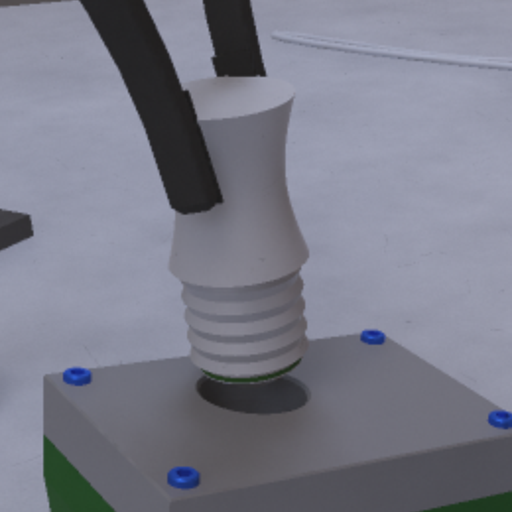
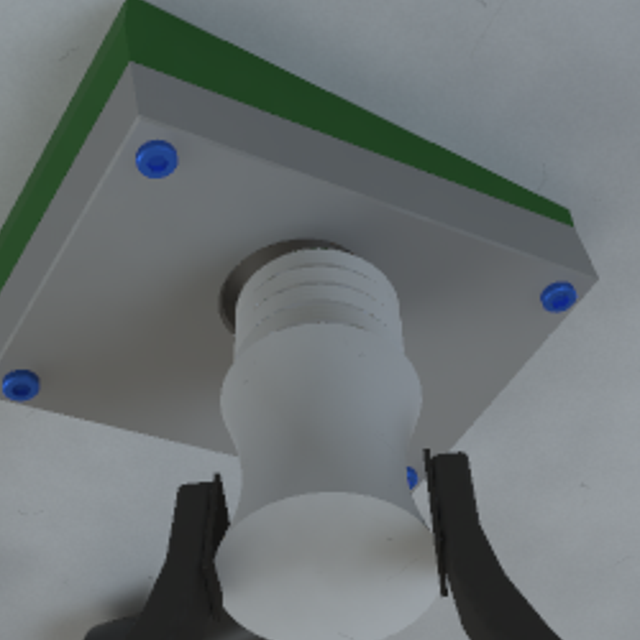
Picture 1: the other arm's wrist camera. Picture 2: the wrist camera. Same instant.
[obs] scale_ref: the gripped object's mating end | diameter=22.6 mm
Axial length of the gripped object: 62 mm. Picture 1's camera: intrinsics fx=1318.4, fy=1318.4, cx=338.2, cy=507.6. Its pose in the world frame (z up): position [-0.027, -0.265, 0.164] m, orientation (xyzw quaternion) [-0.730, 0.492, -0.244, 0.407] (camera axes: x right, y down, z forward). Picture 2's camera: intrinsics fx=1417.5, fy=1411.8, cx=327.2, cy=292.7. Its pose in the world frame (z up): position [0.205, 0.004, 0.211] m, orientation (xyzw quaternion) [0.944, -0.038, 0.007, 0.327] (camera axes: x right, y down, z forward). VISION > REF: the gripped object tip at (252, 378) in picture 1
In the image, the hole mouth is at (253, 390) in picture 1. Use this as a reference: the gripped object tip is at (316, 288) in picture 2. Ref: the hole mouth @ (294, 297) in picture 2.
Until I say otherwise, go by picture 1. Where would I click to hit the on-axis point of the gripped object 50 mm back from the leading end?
(227, 156)
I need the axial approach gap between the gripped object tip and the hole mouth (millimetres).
1.0 mm
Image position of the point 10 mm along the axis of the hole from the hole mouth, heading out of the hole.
(257, 347)
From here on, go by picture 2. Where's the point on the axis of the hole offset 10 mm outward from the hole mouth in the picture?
(305, 339)
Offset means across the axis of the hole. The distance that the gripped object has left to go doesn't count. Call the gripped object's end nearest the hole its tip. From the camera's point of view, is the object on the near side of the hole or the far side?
The near side.
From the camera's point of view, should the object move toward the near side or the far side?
Toward the far side.
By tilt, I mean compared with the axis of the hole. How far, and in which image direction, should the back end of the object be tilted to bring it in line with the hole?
7.6° to the right
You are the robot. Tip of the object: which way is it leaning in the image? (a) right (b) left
a
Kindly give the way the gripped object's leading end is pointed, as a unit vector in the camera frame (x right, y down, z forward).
[-0.03, -0.60, 0.80]
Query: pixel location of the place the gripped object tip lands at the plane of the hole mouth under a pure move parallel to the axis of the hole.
(315, 284)
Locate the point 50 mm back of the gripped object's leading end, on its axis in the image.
(325, 507)
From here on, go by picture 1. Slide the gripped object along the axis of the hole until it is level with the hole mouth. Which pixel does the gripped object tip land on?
(252, 382)
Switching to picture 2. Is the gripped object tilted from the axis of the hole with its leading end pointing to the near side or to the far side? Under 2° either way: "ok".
far side
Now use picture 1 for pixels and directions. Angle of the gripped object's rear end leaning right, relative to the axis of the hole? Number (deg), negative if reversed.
-9.9
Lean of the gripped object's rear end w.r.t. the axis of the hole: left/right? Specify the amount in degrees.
left, 9.9°
